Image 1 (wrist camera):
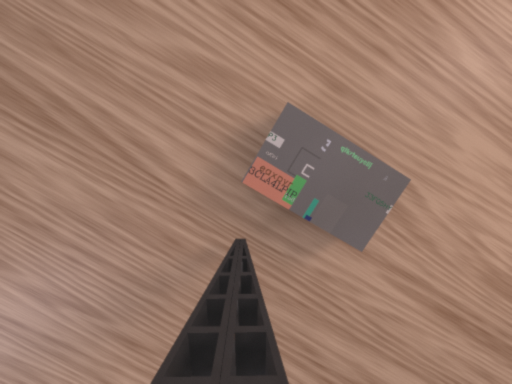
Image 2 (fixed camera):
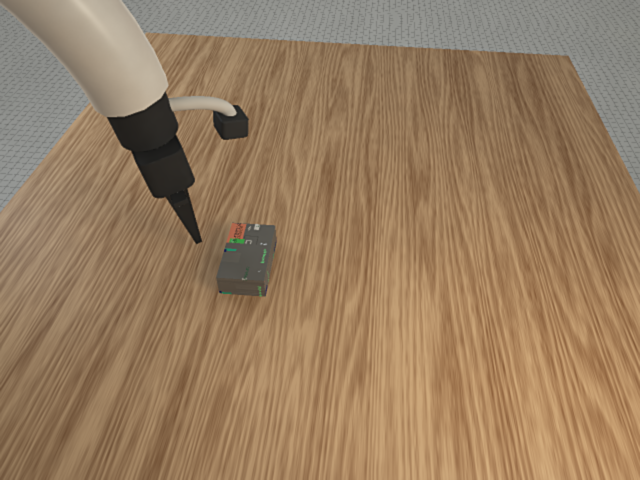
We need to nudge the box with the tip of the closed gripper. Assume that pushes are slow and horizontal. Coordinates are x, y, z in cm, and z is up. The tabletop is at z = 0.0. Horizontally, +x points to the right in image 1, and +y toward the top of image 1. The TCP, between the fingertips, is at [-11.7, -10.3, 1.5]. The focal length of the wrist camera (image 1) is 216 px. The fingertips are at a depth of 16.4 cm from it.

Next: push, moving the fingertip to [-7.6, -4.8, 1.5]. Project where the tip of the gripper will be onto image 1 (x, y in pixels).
[295, 170]

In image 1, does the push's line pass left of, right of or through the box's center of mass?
Left of it

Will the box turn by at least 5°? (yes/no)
yes
